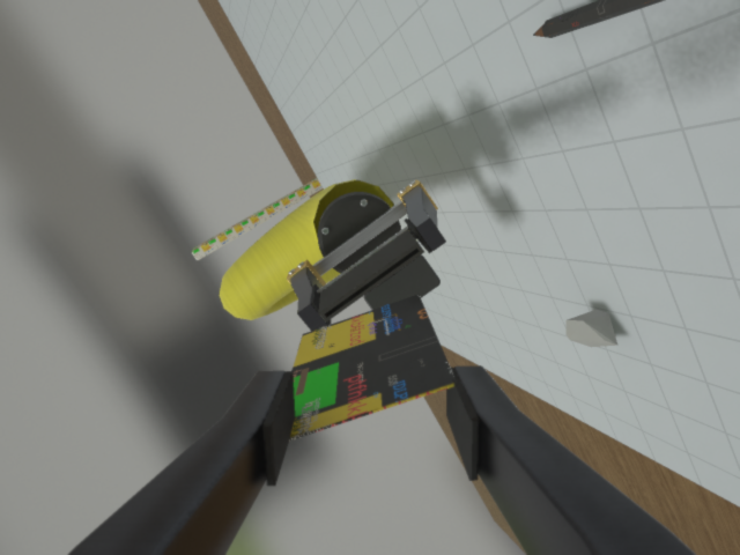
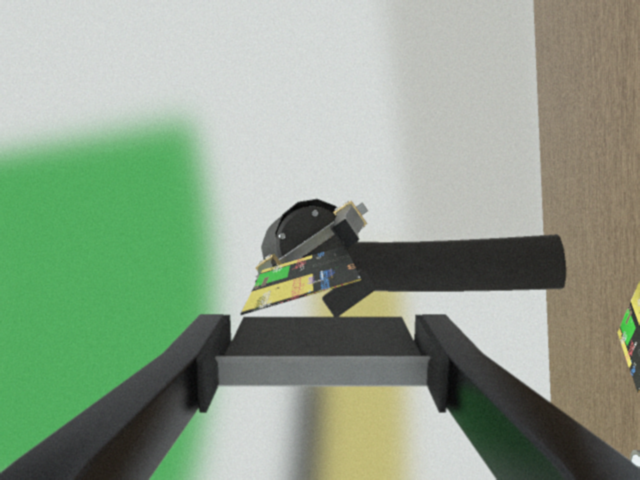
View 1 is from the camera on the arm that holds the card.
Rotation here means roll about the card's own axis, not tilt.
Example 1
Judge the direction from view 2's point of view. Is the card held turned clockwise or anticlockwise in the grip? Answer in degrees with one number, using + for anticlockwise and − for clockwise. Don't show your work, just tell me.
-18

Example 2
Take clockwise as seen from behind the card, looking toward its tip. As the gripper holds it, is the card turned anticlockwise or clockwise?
Anticlockwise

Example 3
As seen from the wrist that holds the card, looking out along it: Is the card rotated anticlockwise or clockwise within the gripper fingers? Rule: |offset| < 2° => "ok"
Anticlockwise

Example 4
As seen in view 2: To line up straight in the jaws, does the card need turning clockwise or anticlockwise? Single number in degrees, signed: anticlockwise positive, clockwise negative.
18
